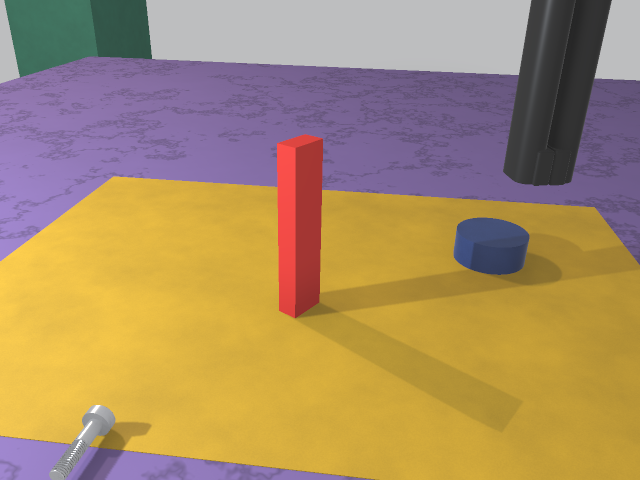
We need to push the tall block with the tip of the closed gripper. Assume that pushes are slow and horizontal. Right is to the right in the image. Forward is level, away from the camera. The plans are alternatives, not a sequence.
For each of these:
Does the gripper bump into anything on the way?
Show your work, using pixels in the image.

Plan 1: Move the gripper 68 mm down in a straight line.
Path of the gripper's tip: (536, 176) to (510, 308)
Height above the table: 142 mm to 75 mm
Nothing is in the way.
Answer: No

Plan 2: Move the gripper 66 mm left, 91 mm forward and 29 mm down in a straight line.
Path of the gripper's tip: (536, 176) to (365, 167)
Height above the table: 142 mm to 114 mm
Nothing is in the way.
Answer: No
